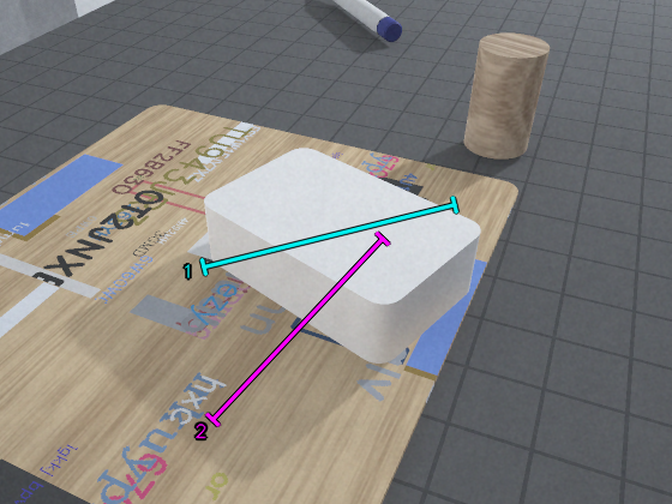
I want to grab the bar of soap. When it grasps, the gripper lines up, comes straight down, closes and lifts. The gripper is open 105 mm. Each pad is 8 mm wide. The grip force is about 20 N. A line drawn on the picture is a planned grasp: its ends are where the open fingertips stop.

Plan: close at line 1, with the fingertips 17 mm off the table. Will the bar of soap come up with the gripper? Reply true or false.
true
